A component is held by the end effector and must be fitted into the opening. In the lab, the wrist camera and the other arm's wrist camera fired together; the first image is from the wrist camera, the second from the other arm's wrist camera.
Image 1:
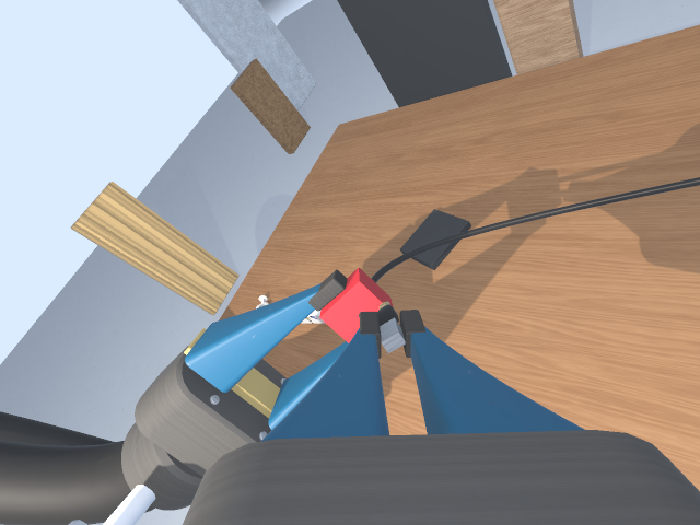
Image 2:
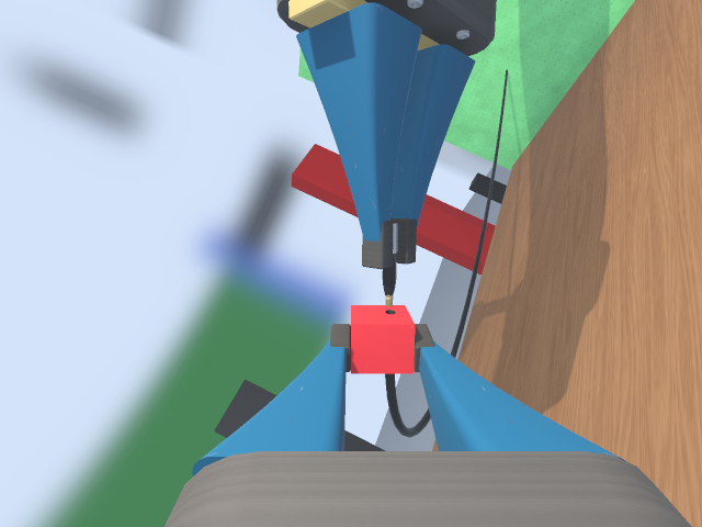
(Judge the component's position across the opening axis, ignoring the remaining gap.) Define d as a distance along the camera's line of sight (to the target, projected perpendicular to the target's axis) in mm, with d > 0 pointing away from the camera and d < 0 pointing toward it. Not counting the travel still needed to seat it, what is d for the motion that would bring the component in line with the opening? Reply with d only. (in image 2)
-10.1
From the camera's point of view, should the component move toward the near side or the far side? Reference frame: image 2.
Toward the near side.
